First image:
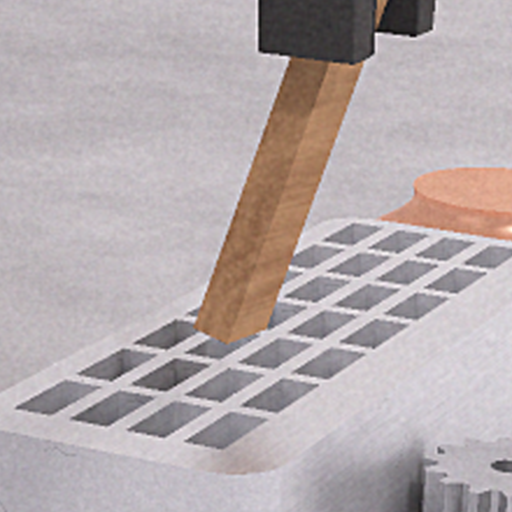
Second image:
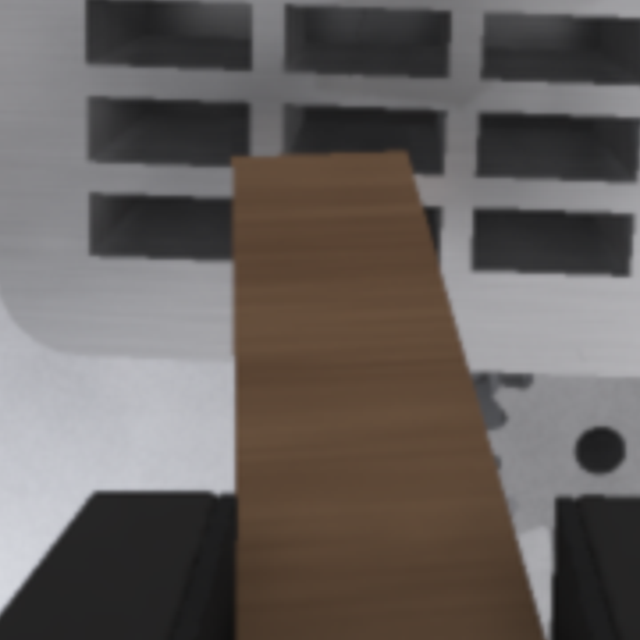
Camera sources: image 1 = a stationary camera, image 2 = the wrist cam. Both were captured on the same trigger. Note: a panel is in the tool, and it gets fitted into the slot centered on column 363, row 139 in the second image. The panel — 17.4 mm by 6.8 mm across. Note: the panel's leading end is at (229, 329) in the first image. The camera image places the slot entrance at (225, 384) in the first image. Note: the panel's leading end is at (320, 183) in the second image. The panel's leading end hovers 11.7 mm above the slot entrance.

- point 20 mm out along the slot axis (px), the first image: (228, 276)
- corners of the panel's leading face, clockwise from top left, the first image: (192, 328), (232, 315), (265, 330), (227, 344)
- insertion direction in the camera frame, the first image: [-0.06, 0.94, 0.33]
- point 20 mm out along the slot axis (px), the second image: (357, 179)
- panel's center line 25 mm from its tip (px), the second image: (340, 325)
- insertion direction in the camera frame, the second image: [0.01, -0.21, 0.98]
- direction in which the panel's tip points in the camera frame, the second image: [-0.12, -0.47, 0.88]
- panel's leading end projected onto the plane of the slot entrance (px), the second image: (326, 160)
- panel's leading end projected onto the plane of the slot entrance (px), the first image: (227, 393)

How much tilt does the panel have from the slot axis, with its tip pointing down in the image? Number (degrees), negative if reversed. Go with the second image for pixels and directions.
-16

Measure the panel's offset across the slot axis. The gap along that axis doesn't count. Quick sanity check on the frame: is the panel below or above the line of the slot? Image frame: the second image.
Below

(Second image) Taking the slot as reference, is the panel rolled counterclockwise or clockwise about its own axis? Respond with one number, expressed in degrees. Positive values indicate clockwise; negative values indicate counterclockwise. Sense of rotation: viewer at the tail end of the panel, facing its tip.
-2

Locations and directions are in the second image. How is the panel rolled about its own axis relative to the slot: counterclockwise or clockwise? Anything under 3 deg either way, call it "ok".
ok

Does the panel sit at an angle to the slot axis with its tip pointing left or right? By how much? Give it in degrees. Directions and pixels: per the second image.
7 deg left

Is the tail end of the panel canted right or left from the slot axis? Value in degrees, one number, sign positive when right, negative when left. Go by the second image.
7

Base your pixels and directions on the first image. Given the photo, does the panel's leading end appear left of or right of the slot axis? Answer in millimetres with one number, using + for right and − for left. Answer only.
0.5
